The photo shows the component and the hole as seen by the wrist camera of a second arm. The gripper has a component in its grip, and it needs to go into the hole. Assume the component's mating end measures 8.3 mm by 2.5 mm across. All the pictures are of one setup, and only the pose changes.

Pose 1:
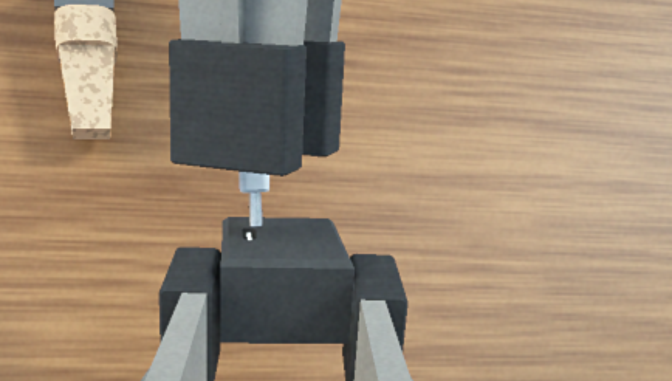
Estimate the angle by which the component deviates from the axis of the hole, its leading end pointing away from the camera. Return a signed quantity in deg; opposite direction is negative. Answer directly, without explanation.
-5
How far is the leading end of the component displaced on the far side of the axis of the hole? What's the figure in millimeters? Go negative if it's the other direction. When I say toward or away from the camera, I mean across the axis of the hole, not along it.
+0.7
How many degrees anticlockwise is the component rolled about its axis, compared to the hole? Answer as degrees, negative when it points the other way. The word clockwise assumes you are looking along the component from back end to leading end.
-1
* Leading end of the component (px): (256, 223)
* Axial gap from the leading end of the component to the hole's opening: 1.9 mm

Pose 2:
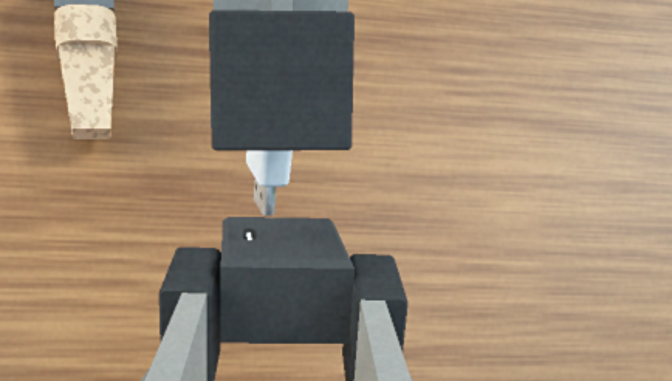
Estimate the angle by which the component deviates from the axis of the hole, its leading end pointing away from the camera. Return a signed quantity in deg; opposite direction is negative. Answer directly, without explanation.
+13
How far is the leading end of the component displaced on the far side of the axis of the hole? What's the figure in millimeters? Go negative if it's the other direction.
-2.3
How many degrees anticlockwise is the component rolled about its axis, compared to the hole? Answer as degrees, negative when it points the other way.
+14
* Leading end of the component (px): (263, 206)
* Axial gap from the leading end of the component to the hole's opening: 6.1 mm

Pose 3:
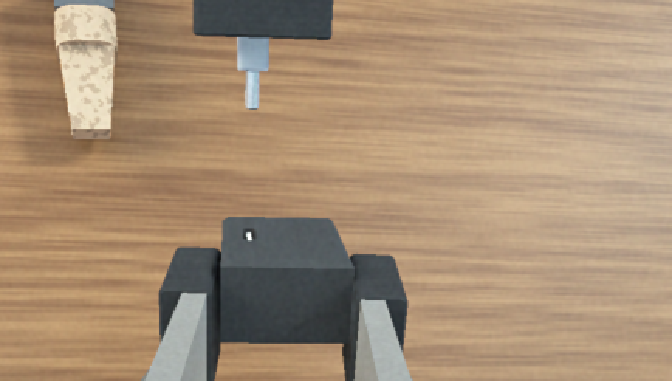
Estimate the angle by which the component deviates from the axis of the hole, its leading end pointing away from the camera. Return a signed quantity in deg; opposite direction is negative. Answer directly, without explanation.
0
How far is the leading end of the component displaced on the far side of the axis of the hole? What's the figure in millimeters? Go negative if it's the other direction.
0.0
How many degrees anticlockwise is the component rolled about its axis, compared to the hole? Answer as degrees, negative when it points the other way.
0
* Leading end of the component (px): (251, 107)
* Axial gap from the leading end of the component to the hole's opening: 24.6 mm

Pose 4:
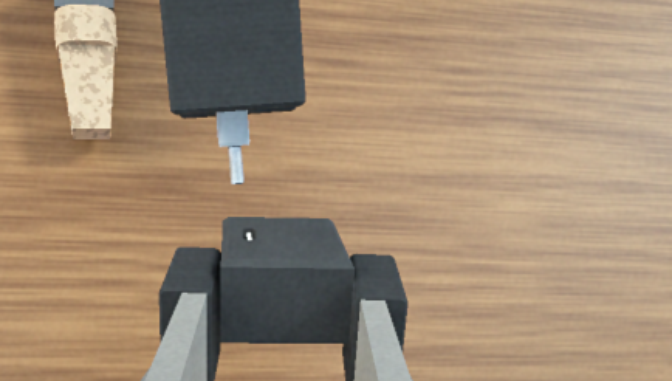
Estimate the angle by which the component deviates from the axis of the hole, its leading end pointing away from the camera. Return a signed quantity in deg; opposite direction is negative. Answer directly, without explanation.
-9
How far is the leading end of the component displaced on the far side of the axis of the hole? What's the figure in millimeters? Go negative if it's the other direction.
-3.7
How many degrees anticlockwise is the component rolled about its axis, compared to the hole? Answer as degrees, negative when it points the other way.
0
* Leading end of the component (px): (237, 183)
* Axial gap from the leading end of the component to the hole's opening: 10.9 mm
